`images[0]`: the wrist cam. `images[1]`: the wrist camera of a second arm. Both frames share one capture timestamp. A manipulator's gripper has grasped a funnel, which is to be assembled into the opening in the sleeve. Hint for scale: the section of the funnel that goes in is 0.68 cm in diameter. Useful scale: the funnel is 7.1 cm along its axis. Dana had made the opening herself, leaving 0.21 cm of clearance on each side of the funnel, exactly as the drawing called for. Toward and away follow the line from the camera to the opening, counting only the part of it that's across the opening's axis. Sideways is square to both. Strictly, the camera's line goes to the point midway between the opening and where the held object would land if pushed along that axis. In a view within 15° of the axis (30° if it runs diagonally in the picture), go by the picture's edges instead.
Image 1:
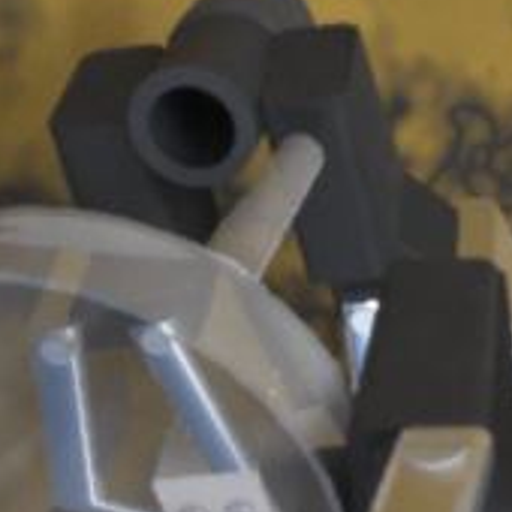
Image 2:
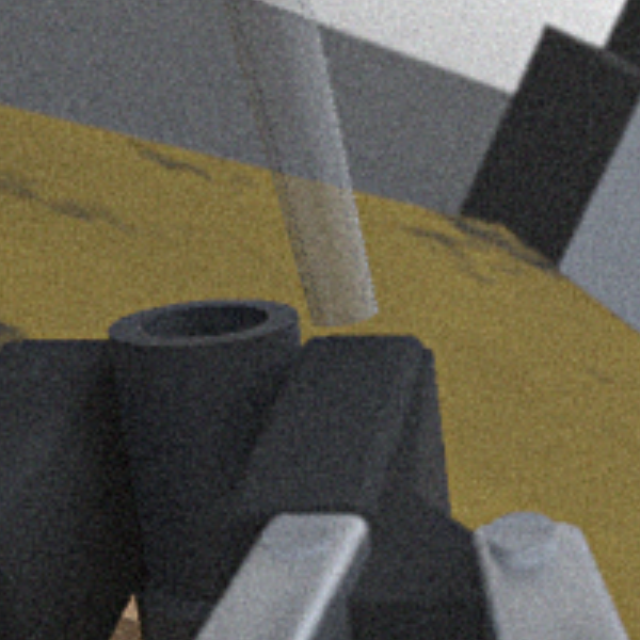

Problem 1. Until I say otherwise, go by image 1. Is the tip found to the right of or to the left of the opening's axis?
right

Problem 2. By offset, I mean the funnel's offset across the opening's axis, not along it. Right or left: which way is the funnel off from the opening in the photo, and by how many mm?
Right, 13.3 mm

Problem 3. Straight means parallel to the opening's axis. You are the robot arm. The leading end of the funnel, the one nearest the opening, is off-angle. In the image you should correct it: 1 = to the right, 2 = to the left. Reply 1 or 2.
2

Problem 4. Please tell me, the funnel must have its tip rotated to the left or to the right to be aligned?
To the left.

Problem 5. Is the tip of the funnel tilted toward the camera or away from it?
toward

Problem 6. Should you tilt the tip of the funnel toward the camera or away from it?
away
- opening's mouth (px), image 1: (192, 128)
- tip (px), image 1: (302, 154)
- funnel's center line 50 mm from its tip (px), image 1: (159, 377)
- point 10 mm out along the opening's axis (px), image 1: (172, 157)
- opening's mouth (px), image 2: (204, 320)
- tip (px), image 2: (345, 316)
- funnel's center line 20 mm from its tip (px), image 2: (285, 74)
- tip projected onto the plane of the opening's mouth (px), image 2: (346, 331)
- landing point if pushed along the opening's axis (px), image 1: (303, 150)

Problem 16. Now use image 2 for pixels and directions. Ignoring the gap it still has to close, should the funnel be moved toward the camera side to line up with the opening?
No

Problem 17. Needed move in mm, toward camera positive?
-8.0 mm
